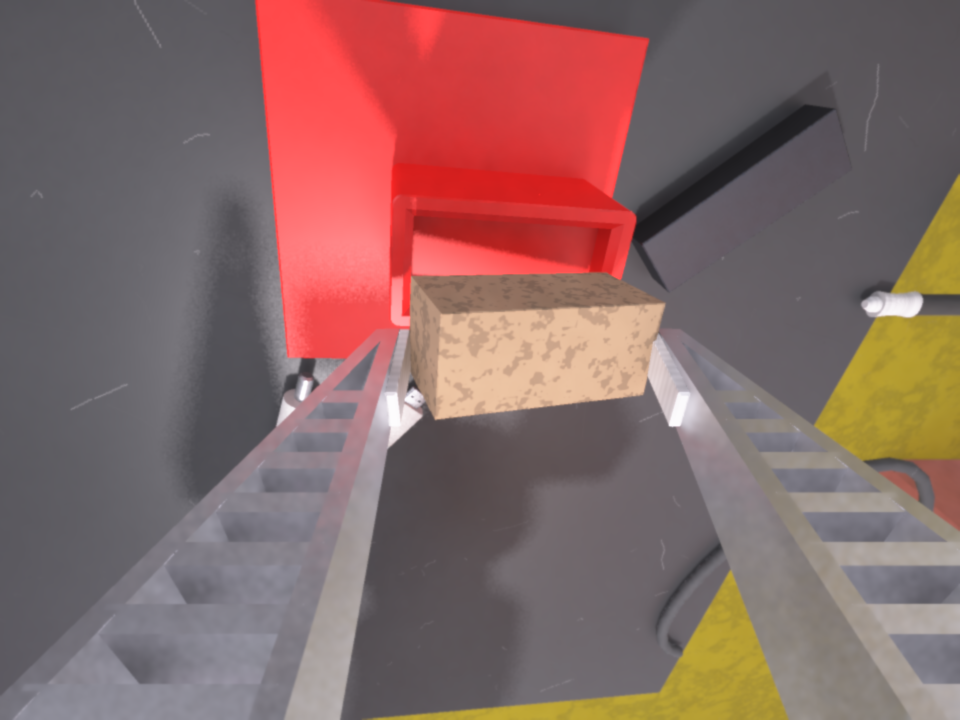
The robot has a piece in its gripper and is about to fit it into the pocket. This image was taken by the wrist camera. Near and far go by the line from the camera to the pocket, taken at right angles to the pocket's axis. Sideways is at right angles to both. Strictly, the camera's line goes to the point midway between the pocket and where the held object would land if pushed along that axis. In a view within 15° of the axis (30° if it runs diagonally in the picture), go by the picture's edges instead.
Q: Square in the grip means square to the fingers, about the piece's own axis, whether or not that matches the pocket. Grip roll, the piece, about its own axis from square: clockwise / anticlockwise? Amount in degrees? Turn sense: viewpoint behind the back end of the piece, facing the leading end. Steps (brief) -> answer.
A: Across its leading end, its midline runs from (505, 360) to (514, 273)
Square in the fingers, that would run from (508, 359) to (511, 273)
So it's rolled about 5° clockwise
So: Clockwise, 5 deg
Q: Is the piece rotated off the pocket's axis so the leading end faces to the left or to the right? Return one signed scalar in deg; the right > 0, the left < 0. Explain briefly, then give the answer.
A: Leading end at (509, 318)
20 mm back along its center line: (549, 354)
If it were straight, that would be at (529, 363)
The difference has a component of 21.9 px to the right
At about 5.09 px/mm, that's 21.9 / 5.09 = 4.3 mm
Its back end leans asin(4.3 / 20) = 12° that way, so its leading end points to the left
So: -12
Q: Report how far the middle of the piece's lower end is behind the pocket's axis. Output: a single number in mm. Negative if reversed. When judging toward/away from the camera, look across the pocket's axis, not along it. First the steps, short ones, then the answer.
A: Leading end at (509, 318), pocket at (511, 270)
Gap along the axis ≈ 14.2 mm
Pushed straight in, it lands at (498, 293)
Its miss has a component of 14.5 px away from the viewer
Scale that way ≈ 3.63 px/mm
Offset = 14.5 / 3.63 = 4.0 mm
So: 4.0
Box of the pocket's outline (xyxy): [409, 218, 614, 316]
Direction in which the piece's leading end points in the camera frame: [-0.34, -0.42, 0.84]
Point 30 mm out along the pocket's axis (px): (541, 326)
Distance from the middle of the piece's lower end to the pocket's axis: 6.6 mm
